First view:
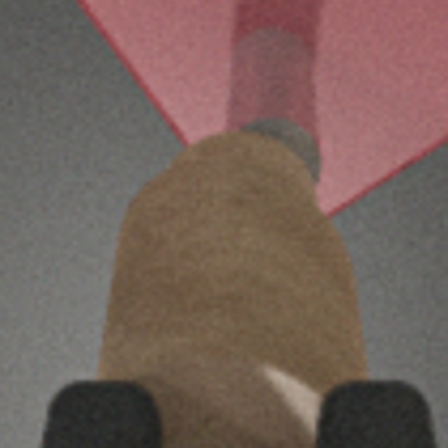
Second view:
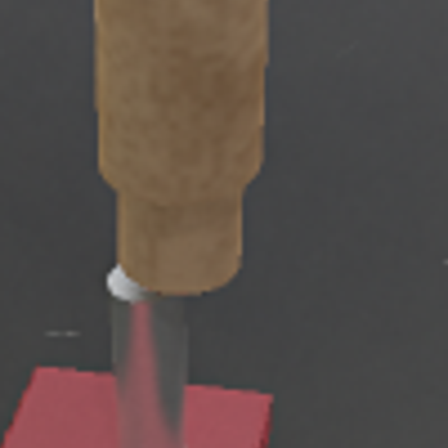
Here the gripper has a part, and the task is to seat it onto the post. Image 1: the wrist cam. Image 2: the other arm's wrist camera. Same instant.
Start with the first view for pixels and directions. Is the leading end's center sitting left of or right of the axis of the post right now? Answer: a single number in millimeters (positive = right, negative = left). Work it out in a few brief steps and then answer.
Leading end at (237, 204), post at (272, 165)
Gap along the axis ≈ 3.2 mm
Pushed straight on, it lands at (237, 192)
Its miss has a component of 34.0 px left
Scale that way ≈ 10.17 px/mm
Offset = 34.0 / 10.17 = 3.3 mm
Final answer: -3.3
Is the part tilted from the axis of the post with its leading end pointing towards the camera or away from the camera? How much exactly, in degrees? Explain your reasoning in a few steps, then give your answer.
If it were straight, the part would be seen about 21° from end-on
It's seen about 24° from end-on
Its back end leans 24 - 21 = 3° away from the camera, so its leading end points towards the camera
Final answer: 3° towards
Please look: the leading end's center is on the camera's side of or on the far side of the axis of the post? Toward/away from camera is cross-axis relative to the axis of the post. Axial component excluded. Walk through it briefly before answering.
The first view: leading end at (237, 204), post at (272, 165)
The second view: leading end at (179, 261), post at (145, 280)
Let g be the gap along the axis, d the offset away from the first view's camera, and s the offset to the right in the first view
s ≈ -3.3 mm
In the first view it looks 3.7 mm out along the axis: 0.34 g + 0.94 d + 0.03 s = 3.7
In the second view it looks 2.2 mm out along the axis: 0.8 g + 0.38 d + 0.45 s = 2.2
Solving: g = 3.2 mm, d = 2.9 mm
Final answer: far side
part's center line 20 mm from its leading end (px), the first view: (236, 301)
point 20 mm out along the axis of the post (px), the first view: (273, 243)
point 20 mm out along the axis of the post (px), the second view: (140, 148)
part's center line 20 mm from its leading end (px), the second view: (180, 123)
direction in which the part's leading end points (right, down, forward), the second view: [0.04, 0.80, 0.60]
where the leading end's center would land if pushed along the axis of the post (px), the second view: (180, 282)
